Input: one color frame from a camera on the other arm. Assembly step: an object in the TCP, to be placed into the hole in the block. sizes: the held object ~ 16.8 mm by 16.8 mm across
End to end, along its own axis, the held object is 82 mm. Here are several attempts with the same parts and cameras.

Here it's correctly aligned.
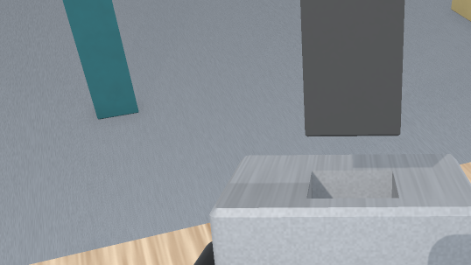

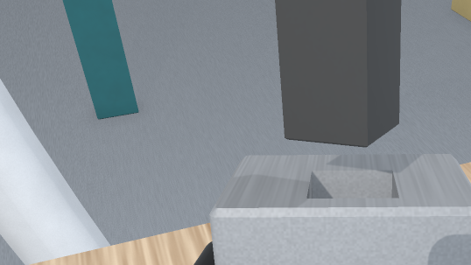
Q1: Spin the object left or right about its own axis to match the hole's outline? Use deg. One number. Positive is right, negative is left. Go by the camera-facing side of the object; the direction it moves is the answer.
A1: 24

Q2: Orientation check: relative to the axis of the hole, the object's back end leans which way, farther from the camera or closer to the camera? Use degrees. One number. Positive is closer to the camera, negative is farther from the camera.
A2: 1
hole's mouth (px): (352, 183)
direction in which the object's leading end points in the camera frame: [0.03, 0.90, 0.43]

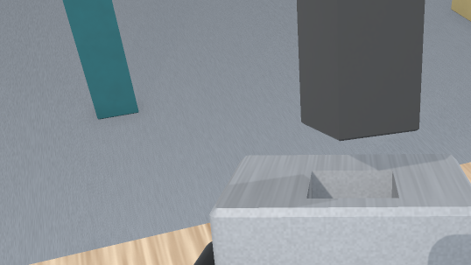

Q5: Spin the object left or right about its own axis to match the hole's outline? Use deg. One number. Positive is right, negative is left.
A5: -27

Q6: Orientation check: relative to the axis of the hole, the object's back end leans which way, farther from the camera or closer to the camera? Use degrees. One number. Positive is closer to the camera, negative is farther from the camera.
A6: 0
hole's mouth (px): (352, 183)
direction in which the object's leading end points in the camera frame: [0.01, 0.92, 0.40]

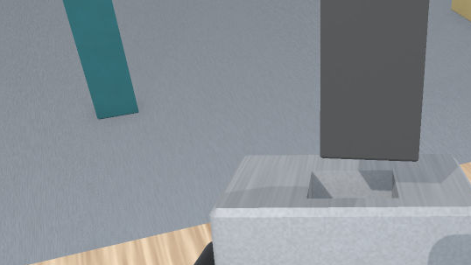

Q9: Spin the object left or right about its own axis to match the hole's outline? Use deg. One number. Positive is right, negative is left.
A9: 5

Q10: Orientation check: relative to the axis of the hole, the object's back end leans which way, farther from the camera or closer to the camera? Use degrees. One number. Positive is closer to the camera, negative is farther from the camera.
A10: -3
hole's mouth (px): (352, 183)
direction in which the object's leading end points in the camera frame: [-0.01, 0.93, 0.36]
